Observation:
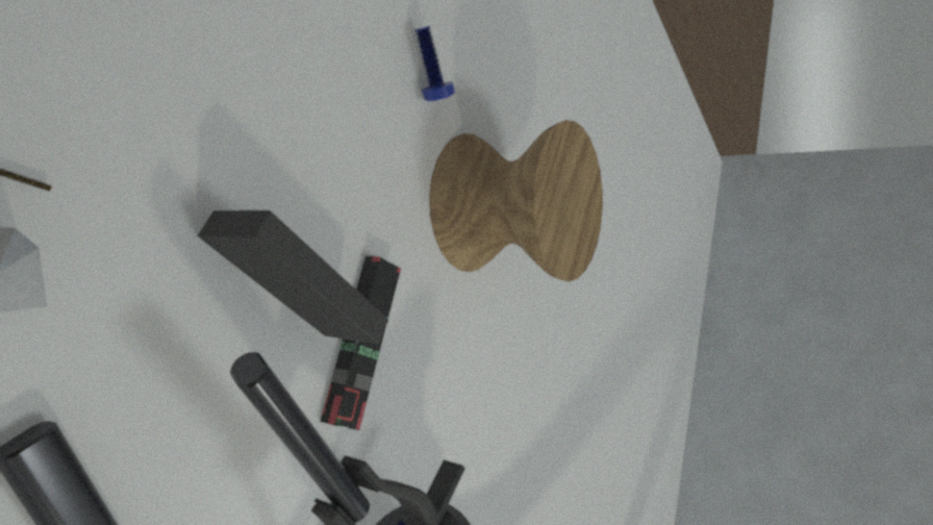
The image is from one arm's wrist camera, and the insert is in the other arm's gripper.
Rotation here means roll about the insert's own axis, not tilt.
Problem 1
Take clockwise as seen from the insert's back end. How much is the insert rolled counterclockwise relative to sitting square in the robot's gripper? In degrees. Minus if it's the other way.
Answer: 26

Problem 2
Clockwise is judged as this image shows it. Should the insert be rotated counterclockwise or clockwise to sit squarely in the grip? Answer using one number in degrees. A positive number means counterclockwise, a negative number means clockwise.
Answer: 26
